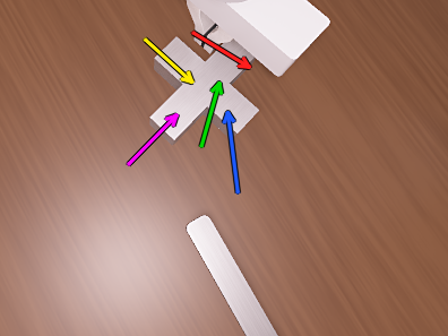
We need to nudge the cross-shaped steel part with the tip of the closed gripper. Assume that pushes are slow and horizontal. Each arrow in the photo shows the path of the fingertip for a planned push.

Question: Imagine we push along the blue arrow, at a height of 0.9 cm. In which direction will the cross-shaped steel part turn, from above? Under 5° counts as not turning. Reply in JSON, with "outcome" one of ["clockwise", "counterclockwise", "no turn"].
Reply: {"outcome": "counterclockwise"}
